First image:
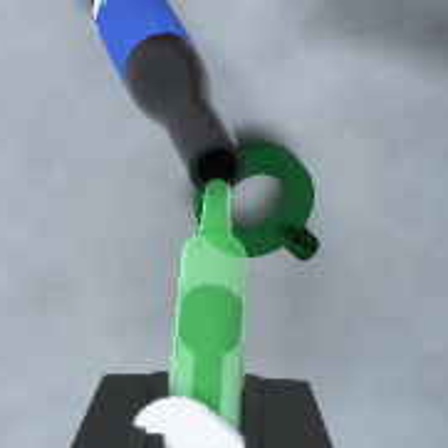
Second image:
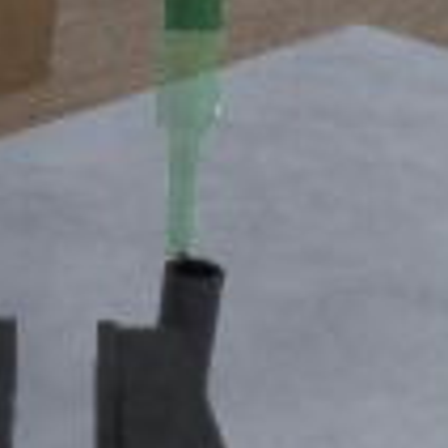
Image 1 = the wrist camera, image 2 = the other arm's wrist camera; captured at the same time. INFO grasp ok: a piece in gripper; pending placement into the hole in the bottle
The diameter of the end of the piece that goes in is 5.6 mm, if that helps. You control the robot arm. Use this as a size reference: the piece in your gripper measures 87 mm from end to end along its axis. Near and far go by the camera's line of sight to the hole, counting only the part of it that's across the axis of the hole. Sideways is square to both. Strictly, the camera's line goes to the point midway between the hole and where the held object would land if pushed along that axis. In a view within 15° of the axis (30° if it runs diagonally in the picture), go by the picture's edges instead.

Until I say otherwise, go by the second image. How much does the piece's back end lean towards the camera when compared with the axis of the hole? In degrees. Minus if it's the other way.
-16
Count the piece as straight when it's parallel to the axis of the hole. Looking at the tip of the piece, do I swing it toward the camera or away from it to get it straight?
Away
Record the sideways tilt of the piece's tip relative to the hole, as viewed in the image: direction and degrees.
Right, 5°
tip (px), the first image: [217, 190]
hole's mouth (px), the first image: [217, 167]
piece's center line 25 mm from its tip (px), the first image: [213, 266]
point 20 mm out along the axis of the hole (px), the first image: [248, 222]
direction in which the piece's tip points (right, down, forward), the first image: [0.02, -0.65, 0.76]
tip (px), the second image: [178, 253]
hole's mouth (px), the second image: [194, 269]
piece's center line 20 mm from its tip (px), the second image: [185, 135]
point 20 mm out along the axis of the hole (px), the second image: [211, 160]
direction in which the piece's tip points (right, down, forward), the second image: [-0.05, 0.98, 0.20]
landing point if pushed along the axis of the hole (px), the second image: [176, 267]
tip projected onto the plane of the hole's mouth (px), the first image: [214, 183]
